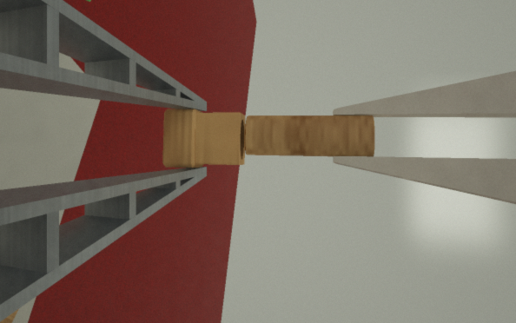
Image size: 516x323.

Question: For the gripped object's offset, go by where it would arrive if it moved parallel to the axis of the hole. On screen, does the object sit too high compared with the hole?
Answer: Yes

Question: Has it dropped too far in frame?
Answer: No
